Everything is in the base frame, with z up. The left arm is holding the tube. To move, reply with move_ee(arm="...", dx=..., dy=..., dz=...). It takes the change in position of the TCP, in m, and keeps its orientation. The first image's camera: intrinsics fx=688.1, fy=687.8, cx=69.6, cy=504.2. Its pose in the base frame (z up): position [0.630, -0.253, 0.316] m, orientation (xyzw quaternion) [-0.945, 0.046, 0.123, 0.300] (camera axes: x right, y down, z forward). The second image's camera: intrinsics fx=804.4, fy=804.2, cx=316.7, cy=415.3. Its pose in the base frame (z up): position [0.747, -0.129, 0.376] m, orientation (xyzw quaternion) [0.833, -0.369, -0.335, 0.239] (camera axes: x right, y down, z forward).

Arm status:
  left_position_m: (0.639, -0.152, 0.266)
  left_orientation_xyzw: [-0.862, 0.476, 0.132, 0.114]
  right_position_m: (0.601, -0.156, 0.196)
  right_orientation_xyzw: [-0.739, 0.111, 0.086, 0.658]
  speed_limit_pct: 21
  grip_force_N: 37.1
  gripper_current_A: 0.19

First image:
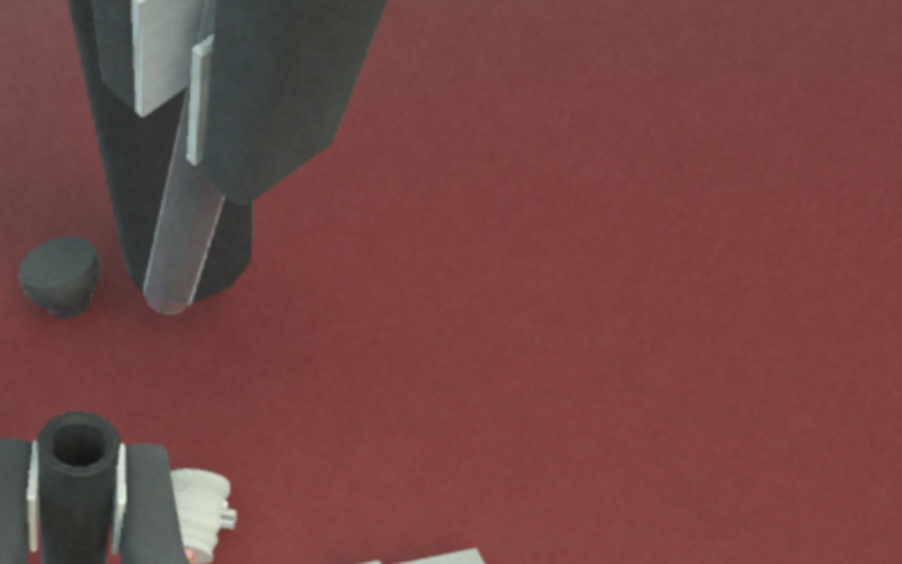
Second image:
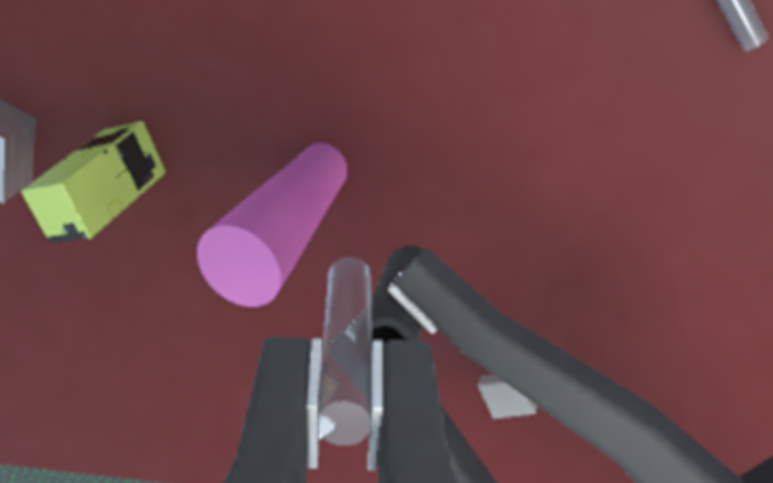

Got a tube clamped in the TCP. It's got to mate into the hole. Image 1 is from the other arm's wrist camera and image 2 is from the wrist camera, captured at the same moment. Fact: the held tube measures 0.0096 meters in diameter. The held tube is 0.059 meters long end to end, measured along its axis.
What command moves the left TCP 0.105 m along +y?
move_ee(arm="left", dx=0.000, dy=0.105, dz=0.000)

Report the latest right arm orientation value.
[-0.739, 0.111, 0.086, 0.658]

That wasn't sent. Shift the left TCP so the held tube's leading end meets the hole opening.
move_ee(arm="left", dx=-0.022, dy=-0.021, dz=-0.013)
